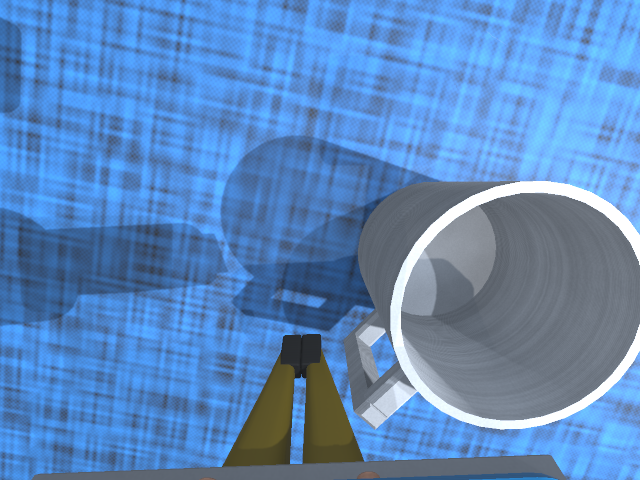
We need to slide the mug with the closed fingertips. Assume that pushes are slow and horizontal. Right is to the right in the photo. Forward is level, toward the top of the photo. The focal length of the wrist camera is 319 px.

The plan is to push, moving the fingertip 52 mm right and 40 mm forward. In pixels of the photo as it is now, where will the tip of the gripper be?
(447, 236)

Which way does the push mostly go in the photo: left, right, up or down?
right

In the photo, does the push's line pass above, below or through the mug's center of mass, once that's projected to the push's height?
Above it

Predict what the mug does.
It slides, and turns clockwise by about 35° (seen from above).

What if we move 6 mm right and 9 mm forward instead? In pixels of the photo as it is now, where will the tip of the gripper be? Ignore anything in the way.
(319, 319)

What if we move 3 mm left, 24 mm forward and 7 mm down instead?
(295, 275)

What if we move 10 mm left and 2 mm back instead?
(277, 344)

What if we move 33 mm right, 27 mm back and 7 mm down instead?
(383, 392)
